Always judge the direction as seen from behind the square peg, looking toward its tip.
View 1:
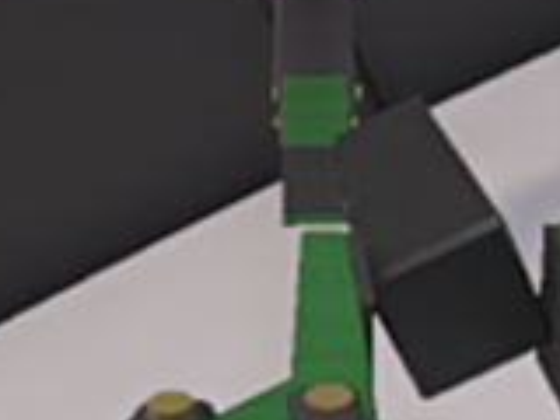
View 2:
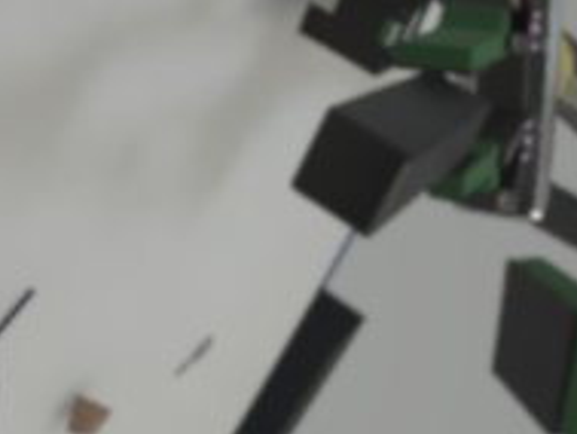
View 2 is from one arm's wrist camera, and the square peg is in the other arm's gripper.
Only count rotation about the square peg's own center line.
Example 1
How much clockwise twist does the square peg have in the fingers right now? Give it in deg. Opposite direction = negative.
-25
